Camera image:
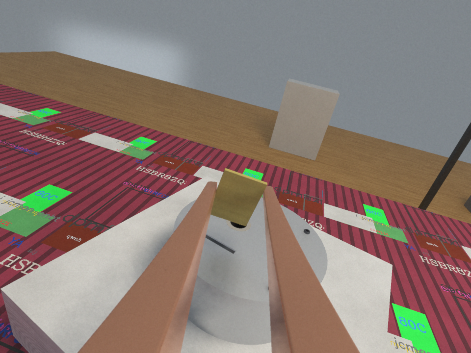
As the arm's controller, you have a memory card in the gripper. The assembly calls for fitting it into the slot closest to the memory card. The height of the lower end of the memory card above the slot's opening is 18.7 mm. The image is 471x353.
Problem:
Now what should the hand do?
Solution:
Swing the memory card's back end 8.7° left and 4.3° away from the camera, pivoting on its leading end. Twist it 26.9° clockwise, as seen from its back end. Move the memory card 2.2 mm left. Then guide it straight in.
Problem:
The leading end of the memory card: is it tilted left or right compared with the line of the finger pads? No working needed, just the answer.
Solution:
Left
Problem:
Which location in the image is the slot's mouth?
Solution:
(217, 242)
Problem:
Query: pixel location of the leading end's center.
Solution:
(226, 219)
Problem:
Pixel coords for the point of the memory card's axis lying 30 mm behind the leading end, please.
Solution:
(245, 179)
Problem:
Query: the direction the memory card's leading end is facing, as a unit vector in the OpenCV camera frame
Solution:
[-0.34, 0.78, 0.52]
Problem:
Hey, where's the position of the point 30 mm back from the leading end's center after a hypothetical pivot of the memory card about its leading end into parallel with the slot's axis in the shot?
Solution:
(237, 174)
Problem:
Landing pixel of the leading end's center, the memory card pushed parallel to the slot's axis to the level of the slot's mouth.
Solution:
(221, 243)
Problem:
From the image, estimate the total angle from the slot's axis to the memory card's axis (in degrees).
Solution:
9.7°
